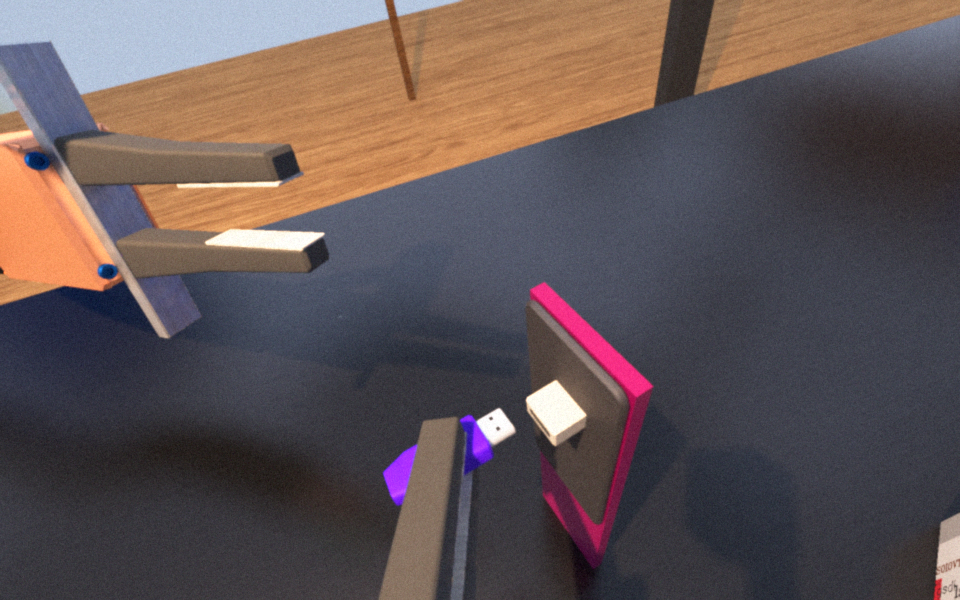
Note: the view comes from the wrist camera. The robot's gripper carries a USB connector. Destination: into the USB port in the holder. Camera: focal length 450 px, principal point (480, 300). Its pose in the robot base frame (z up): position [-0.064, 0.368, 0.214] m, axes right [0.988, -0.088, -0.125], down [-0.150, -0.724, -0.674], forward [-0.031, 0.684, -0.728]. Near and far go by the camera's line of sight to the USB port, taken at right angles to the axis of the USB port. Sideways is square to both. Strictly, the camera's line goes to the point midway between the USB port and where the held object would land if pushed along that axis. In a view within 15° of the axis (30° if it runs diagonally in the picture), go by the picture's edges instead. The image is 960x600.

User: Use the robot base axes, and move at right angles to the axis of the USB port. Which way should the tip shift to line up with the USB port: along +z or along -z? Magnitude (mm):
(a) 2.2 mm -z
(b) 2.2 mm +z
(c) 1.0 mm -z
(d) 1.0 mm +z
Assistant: a
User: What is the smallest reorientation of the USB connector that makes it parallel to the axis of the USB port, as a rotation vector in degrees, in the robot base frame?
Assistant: [-1, 1, 2]
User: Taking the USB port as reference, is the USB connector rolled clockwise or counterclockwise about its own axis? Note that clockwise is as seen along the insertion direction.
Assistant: Counterclockwise
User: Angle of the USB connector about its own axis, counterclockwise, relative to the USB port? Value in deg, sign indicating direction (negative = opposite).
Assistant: 14
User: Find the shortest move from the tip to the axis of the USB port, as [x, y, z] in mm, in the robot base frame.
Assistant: [1.6, -3.5, -2.2]
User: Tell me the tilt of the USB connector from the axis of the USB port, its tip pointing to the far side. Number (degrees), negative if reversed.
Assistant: -2
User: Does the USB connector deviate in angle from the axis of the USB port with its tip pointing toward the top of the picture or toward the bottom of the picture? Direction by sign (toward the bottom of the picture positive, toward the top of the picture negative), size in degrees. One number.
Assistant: 1
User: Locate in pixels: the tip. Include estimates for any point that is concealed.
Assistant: (507, 419)
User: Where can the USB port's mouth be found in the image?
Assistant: (539, 422)
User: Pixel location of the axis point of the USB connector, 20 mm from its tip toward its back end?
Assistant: (433, 463)
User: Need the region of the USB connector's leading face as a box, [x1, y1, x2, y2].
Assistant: [499, 407, 516, 432]
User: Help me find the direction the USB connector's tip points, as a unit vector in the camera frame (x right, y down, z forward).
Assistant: [0.87, -0.44, 0.23]
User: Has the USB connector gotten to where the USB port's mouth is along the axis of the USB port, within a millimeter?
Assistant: No
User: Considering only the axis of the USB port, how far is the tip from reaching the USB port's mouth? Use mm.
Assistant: 6.5 mm
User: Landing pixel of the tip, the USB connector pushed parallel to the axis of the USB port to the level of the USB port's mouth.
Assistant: (530, 406)
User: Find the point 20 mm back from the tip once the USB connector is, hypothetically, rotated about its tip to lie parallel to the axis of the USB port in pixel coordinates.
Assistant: (433, 465)
